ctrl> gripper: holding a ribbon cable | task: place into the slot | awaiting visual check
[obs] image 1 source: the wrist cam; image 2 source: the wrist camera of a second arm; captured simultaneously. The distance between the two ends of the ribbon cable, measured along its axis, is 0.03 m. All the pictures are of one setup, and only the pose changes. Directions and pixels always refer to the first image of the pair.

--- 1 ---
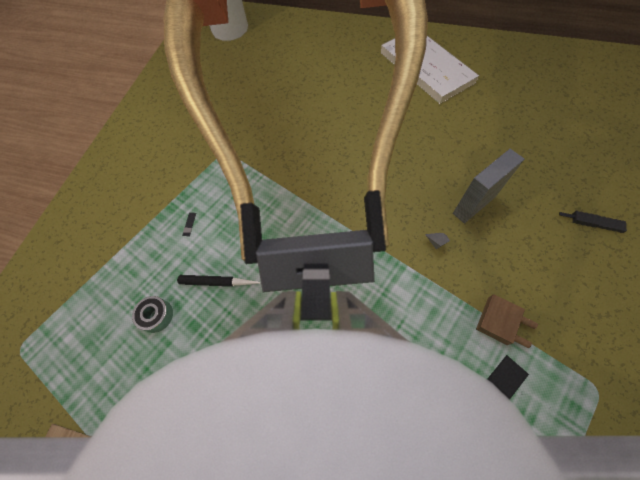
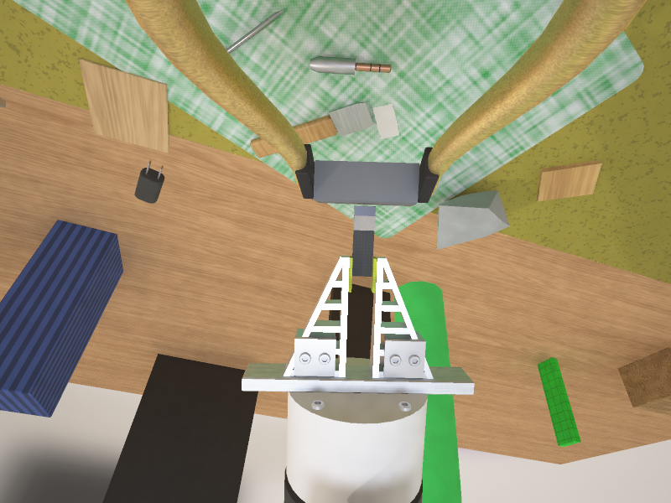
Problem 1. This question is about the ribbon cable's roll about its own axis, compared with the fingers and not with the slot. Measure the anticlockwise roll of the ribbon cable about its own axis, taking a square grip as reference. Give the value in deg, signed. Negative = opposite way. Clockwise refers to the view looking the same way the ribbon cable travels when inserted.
0
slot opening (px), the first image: x=309, y=269
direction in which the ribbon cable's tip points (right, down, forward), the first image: [-0.01, -0.42, 0.91]
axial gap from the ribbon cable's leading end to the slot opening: 1 mm

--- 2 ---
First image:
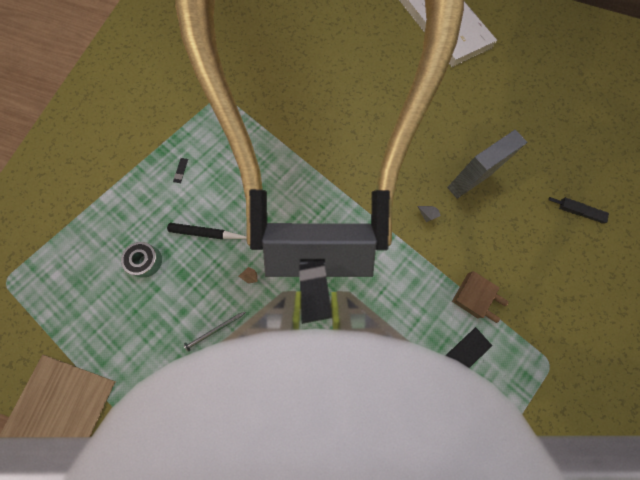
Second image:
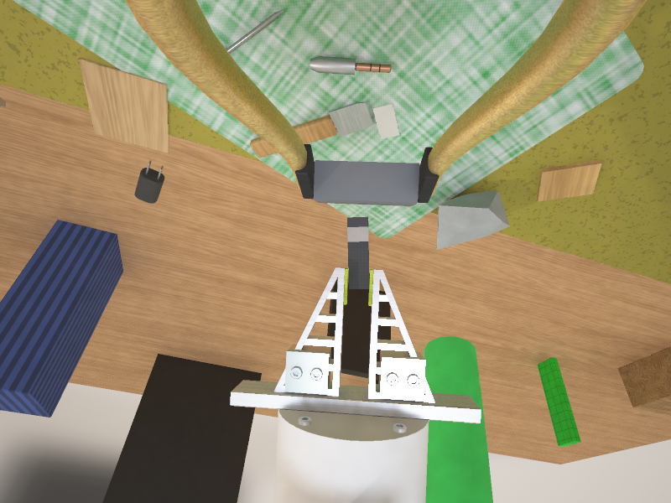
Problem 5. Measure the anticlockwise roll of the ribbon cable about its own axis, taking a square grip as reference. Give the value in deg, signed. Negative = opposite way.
11
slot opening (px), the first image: x=312, y=261
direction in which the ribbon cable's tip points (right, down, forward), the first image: [-0.07, -0.45, 0.89]
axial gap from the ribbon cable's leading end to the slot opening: 6 mm

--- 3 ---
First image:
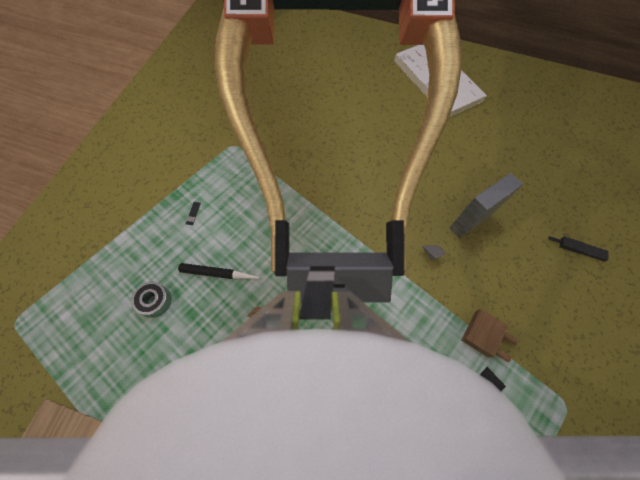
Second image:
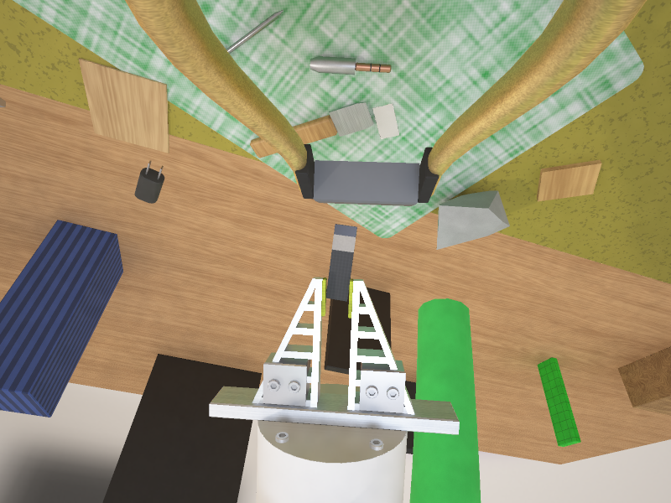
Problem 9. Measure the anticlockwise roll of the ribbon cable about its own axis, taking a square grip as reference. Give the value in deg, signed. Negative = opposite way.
3
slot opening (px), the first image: x=333, y=286
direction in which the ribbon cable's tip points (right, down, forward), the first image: [0.08, -0.38, 0.92]
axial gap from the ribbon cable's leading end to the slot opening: 9 mm

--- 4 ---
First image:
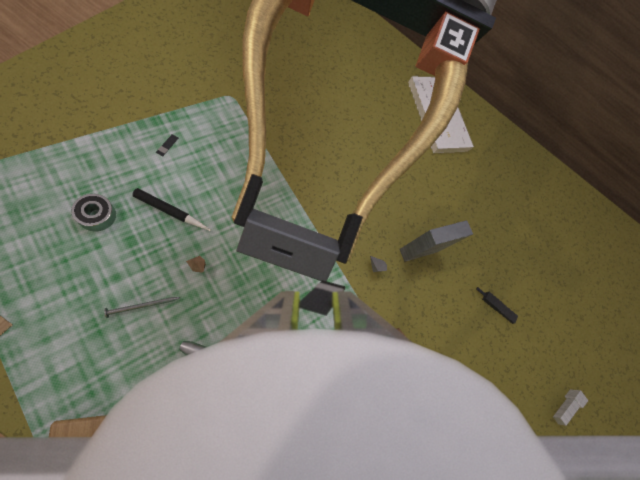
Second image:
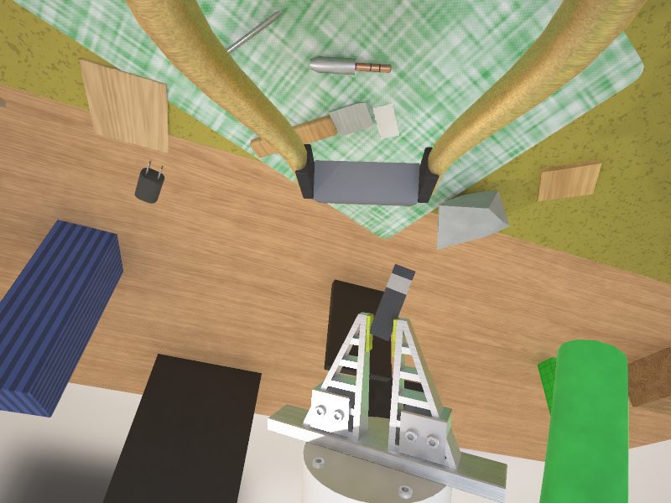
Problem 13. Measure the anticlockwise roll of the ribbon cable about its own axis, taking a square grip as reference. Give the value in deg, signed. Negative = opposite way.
-12
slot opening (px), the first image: x=282, y=251
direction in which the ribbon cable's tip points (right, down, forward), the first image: [0.24, -0.10, 0.97]
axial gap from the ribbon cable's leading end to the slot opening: 25 mm
